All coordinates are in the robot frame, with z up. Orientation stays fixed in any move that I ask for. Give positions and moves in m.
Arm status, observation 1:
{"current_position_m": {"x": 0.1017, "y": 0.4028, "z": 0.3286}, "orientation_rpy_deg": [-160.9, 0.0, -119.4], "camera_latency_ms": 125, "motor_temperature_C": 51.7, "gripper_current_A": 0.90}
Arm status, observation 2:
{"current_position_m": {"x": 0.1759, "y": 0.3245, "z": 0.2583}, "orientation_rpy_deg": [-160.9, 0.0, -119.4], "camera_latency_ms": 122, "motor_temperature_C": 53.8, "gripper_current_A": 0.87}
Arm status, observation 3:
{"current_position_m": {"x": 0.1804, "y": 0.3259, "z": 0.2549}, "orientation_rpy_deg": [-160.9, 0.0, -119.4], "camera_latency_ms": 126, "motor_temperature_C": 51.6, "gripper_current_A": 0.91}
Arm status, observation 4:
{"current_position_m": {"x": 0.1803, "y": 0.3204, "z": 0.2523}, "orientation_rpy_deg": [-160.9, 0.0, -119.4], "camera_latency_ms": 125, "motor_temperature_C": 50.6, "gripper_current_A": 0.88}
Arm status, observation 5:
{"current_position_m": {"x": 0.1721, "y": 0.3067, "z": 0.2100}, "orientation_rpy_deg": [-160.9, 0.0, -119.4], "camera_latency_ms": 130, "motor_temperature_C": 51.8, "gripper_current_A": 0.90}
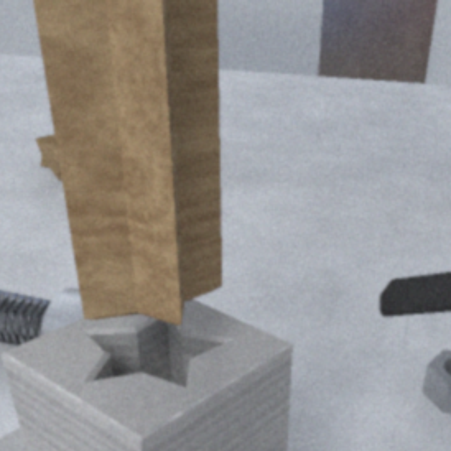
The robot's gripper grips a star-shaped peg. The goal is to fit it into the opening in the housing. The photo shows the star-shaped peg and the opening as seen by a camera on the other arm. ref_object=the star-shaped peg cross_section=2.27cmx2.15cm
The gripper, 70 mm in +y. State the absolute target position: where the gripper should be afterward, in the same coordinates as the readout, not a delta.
{"x": 0.1721, "y": 0.3767, "z": 0.2100}
